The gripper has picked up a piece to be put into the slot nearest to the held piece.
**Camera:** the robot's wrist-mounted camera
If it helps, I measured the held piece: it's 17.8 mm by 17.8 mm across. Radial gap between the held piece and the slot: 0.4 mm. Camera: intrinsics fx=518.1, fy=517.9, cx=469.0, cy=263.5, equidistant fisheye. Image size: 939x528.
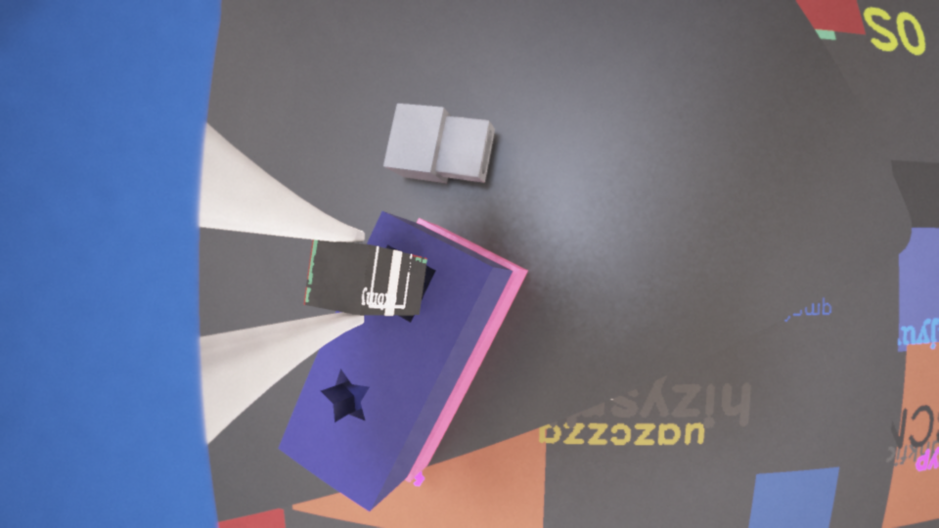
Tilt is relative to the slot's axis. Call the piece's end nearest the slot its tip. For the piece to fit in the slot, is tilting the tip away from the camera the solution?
Yes

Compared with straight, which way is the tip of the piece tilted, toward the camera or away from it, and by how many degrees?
Toward the camera, 5°

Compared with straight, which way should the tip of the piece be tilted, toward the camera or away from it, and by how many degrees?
Away from the camera, 5°

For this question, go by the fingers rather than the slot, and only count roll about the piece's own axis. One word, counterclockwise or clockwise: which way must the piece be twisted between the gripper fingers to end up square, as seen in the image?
counterclockwise

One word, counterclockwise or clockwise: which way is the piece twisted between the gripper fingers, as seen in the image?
clockwise

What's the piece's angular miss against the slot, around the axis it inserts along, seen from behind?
20 degrees counterclockwise

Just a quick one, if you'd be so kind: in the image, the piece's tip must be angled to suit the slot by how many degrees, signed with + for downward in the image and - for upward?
-2°
